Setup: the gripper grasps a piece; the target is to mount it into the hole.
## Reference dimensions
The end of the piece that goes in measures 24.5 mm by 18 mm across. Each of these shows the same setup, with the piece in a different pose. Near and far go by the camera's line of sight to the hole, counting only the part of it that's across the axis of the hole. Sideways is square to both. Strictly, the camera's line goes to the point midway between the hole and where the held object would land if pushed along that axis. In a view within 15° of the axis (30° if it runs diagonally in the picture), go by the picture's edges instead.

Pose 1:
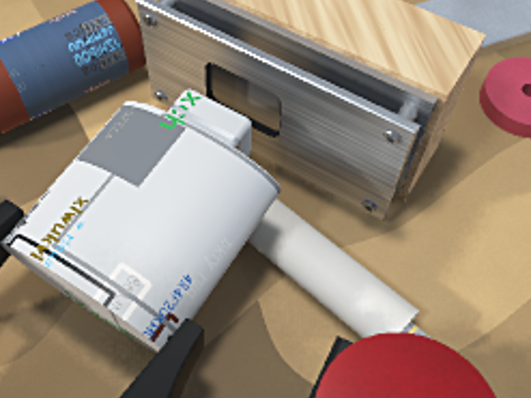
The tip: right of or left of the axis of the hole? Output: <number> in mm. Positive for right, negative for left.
-1.5
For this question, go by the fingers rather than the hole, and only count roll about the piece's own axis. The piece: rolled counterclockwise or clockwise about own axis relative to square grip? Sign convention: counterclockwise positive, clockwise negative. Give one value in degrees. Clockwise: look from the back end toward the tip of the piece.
0
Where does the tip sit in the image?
(220, 120)
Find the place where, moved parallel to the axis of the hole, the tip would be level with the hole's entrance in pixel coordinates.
(240, 95)
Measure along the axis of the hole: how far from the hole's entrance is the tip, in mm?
12.0 mm

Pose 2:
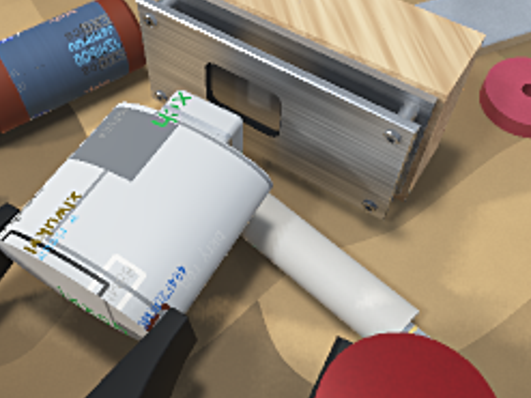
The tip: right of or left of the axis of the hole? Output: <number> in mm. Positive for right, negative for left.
-3.5
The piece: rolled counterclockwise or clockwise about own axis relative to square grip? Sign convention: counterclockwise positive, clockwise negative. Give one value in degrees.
-8
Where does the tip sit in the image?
(211, 120)
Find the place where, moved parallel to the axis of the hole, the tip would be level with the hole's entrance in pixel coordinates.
(232, 95)
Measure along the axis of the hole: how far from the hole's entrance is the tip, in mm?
12.1 mm

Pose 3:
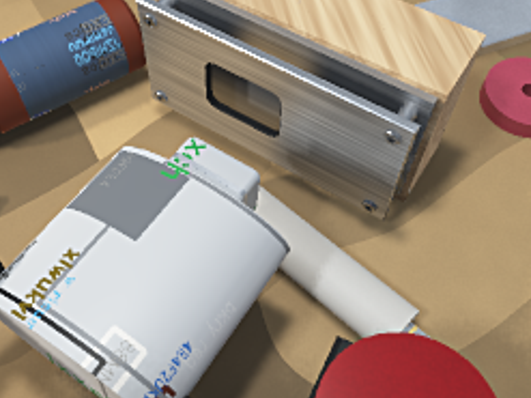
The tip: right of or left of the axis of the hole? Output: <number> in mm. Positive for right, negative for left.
+9.5
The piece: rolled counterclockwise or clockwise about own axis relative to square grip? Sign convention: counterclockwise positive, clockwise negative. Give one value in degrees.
+4
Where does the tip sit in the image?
(224, 171)
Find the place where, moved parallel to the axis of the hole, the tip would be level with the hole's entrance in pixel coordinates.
(277, 105)
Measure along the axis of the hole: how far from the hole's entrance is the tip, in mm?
29.0 mm

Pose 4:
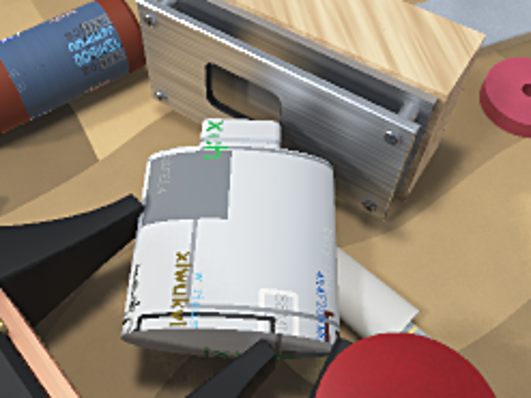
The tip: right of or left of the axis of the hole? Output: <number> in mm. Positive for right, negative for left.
+7.1
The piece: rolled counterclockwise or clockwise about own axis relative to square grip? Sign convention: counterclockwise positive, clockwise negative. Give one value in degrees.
+1
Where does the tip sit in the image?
(241, 136)
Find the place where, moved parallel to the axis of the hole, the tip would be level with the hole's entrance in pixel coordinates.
(256, 118)
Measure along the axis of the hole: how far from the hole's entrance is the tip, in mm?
9.0 mm

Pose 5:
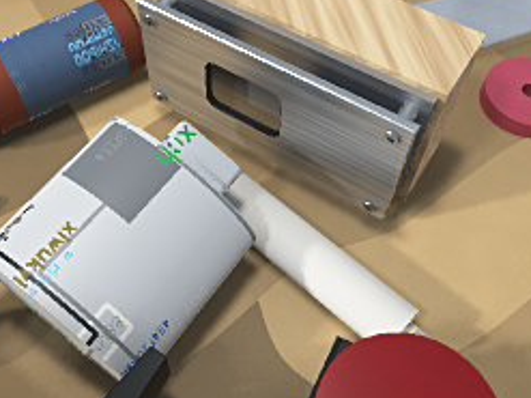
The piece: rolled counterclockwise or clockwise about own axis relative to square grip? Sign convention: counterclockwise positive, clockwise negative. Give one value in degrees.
-20
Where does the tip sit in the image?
(206, 154)
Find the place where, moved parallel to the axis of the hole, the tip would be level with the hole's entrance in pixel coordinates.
(242, 111)
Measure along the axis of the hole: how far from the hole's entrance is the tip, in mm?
20.6 mm

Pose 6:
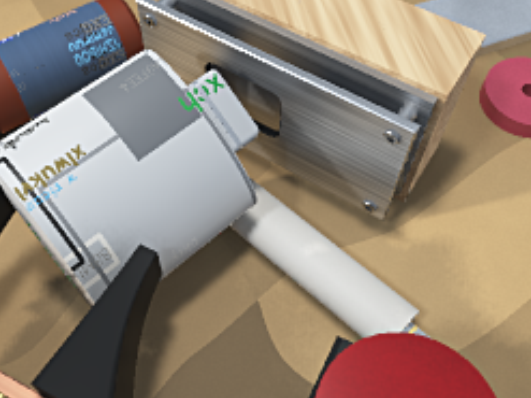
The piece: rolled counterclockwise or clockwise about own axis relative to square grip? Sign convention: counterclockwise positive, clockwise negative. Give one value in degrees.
-31
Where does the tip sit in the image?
(228, 107)
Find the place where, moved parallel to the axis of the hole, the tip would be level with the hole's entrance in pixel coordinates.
(242, 91)
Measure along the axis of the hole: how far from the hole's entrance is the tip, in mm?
7.8 mm
